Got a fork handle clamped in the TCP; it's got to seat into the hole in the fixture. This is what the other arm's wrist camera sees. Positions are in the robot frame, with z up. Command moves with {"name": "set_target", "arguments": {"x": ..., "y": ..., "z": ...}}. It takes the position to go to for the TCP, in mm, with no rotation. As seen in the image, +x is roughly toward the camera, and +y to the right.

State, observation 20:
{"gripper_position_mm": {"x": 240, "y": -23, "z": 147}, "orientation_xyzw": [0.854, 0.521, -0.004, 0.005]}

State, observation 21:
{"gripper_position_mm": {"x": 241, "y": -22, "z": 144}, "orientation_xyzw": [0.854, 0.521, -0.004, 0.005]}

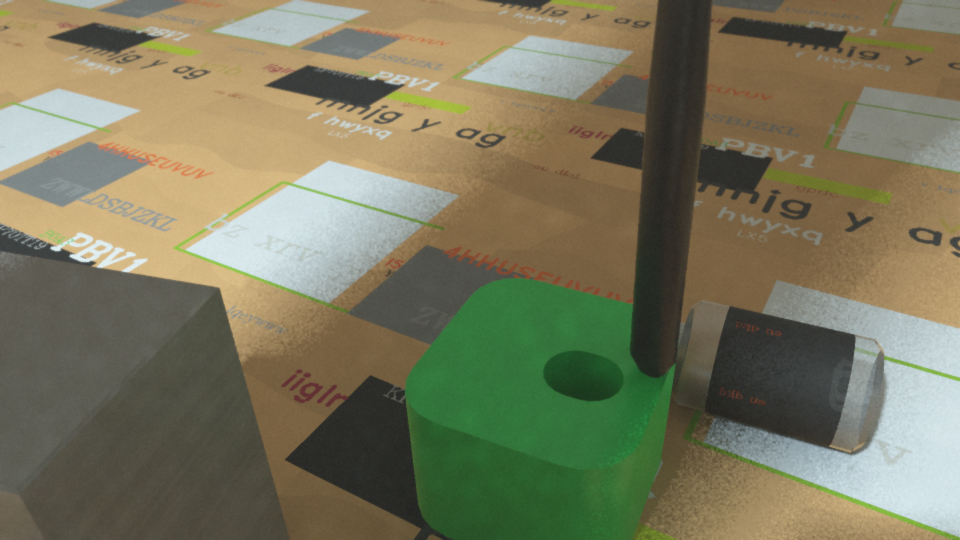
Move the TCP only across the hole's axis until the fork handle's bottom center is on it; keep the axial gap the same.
{"name": "set_target", "arguments": {"x": 244, "y": -37, "z": 144}}
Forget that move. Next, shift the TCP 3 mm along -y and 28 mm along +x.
{"name": "set_target", "arguments": {"x": 269, "y": -25, "z": 144}}
